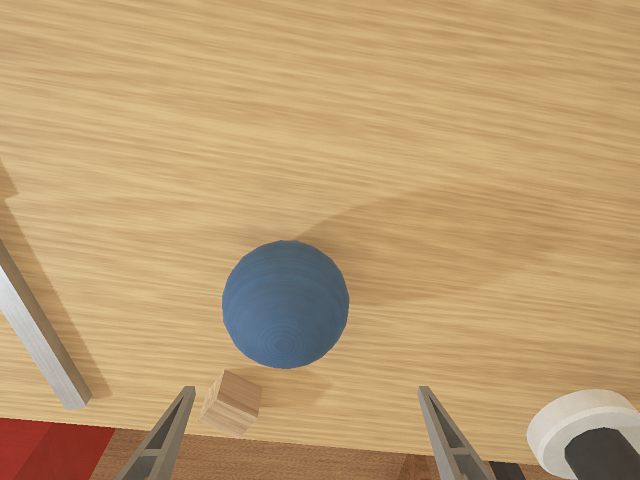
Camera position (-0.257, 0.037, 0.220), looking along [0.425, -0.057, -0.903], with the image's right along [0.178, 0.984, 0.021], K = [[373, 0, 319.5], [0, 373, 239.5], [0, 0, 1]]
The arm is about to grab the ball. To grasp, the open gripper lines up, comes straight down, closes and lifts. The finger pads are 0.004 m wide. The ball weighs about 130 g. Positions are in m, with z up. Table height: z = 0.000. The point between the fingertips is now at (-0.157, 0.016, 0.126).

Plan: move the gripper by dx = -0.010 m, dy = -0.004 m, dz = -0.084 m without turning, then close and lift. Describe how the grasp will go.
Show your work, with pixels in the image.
Open fingertips: (226, 253) and (369, 255)
Their height above the table: 0.042 m
Way in: clear.
The fingers overlap it by 0.011 m from their tips.
They only catch its edge, so the first finger pushes it aside.
Answer: A finger catches its edge, and pushes it aside.

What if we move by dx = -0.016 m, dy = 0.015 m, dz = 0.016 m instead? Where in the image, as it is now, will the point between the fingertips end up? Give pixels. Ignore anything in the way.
(347, 384)

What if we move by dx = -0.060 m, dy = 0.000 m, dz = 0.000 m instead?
(266, 234)
